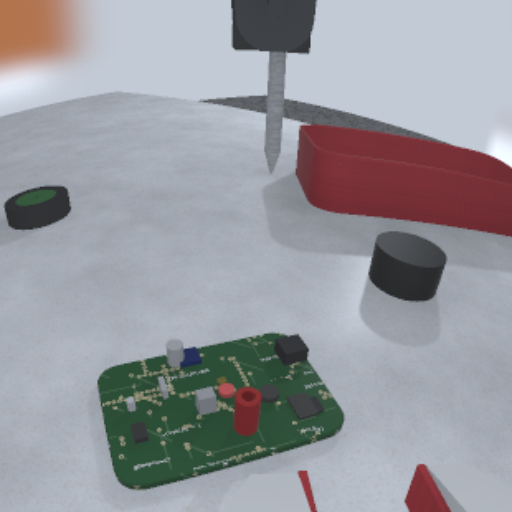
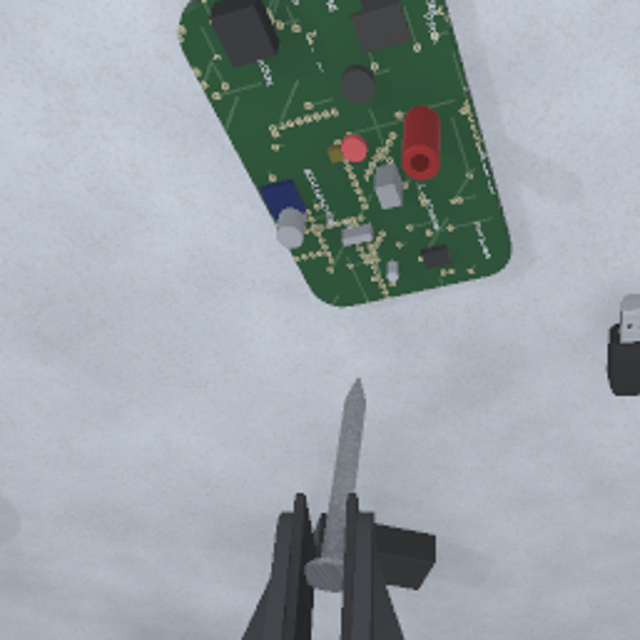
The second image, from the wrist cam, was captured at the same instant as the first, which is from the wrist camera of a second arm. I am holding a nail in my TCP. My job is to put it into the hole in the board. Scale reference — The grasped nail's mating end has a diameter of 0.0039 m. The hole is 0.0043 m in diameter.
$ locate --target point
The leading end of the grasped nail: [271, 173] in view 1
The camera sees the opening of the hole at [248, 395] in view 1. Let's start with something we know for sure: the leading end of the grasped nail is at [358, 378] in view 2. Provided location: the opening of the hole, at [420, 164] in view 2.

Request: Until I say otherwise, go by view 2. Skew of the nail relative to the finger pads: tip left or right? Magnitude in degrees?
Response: Right, 4°
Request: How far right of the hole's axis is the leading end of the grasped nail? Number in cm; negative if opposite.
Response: -0.99
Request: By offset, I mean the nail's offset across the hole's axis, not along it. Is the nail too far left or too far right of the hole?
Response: left
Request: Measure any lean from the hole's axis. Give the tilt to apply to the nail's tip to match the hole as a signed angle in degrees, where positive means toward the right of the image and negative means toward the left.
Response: -2°
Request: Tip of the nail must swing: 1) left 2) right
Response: 1
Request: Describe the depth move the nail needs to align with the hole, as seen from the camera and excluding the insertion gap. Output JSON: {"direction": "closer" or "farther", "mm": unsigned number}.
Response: {"direction": "farther", "mm": 2.1}
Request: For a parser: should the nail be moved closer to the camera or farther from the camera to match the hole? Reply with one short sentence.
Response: It should be moved farther from the camera.
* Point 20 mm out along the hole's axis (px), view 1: [252, 348]
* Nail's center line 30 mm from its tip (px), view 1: [277, 54]
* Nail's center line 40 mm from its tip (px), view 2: [332, 563]
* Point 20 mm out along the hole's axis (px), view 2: [418, 221]
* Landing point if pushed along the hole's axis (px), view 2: [377, 150]
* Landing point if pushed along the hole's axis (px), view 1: [255, 374]
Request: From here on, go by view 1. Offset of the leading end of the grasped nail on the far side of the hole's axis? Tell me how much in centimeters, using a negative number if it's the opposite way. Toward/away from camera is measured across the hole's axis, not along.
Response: +1.00
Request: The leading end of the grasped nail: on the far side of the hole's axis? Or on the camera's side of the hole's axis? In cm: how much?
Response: Far side, 1.00 cm
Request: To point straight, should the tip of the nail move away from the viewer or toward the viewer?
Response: away
